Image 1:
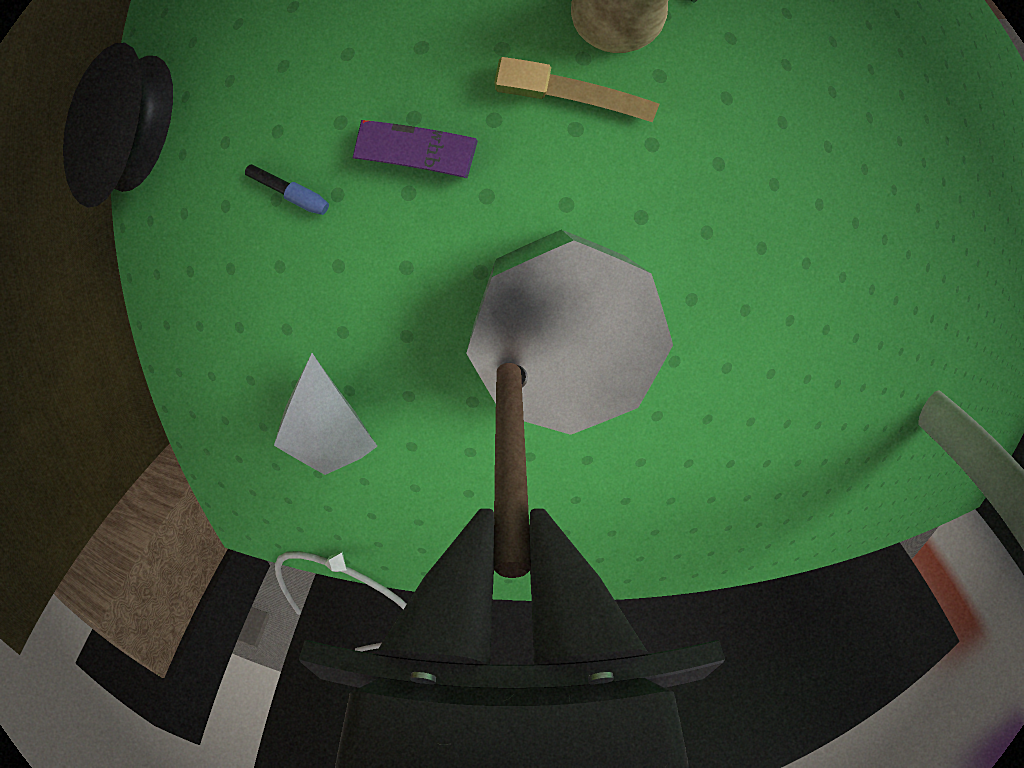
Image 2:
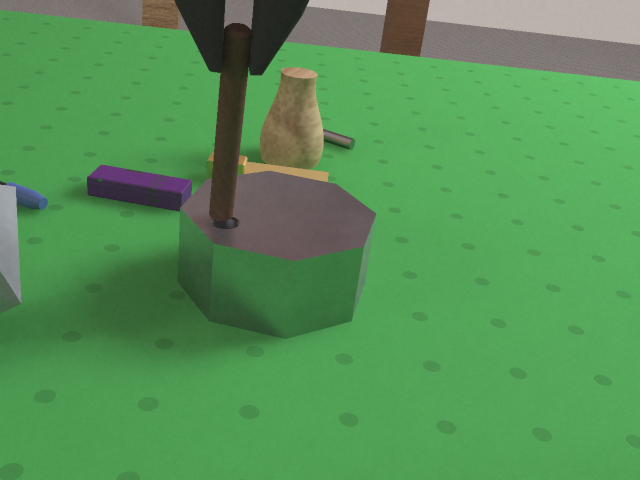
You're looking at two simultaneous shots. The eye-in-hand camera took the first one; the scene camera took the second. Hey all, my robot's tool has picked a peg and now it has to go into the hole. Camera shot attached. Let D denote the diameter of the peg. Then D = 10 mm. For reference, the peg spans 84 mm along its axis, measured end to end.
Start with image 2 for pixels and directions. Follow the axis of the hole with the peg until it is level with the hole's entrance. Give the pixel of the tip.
[220, 217]
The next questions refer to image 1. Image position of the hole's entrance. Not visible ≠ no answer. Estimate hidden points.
[513, 377]
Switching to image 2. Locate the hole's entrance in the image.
[225, 222]
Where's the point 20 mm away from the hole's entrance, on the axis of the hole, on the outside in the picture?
[227, 178]
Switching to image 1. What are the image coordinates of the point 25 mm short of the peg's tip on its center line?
[509, 414]
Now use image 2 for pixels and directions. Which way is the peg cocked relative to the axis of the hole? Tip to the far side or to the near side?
Far side
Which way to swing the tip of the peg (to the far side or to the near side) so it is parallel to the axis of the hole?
Near side
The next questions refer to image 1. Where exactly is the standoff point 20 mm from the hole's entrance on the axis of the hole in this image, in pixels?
[513, 403]
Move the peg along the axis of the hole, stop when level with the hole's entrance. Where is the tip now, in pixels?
[508, 369]
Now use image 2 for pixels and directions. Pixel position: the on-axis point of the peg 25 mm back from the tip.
[225, 166]
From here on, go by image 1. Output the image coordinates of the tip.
[508, 370]
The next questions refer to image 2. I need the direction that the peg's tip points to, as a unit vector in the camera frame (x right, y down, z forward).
[-0.15, 0.76, 0.63]
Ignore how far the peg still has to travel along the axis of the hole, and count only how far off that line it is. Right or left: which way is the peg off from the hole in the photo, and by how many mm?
Left, 2 mm
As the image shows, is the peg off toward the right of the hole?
No
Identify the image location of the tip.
[220, 216]
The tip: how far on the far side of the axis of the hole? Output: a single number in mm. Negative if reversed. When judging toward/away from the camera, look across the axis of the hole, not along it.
4
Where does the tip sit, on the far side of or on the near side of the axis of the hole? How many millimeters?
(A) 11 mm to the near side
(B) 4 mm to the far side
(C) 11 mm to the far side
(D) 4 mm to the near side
B
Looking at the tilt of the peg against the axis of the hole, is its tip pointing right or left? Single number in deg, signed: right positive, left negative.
-1
